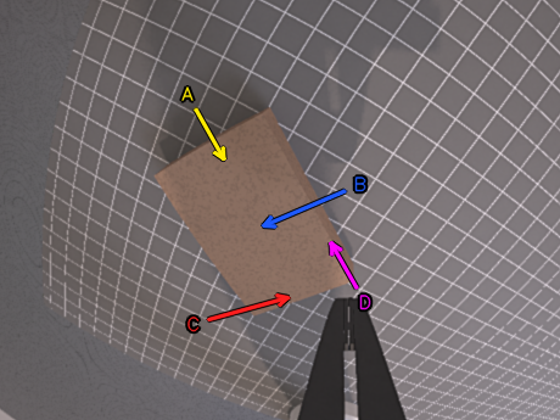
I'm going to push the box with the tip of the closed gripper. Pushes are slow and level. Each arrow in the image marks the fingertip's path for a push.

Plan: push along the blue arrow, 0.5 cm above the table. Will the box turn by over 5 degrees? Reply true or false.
true
